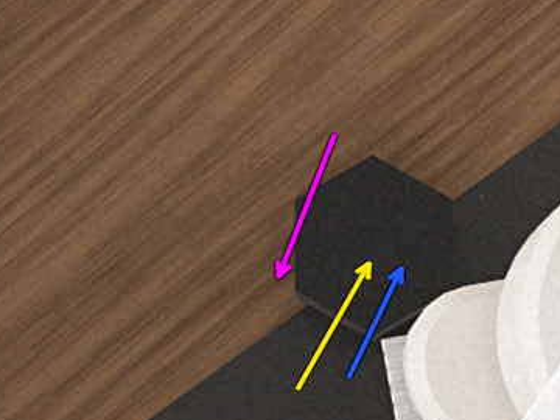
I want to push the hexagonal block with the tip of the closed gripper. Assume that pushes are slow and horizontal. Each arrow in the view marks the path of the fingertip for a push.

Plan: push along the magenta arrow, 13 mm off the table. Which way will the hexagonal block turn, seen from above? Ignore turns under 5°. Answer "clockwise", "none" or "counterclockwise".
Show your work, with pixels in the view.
The push goes from (334, 135) to (278, 276).
In the view, it goes mostly down.
The center of mass is at (372, 250).
The push's line passes left of the center of mass.
Pushing down, left of the center of mass, turns it counterclockwise.
Answer: counterclockwise
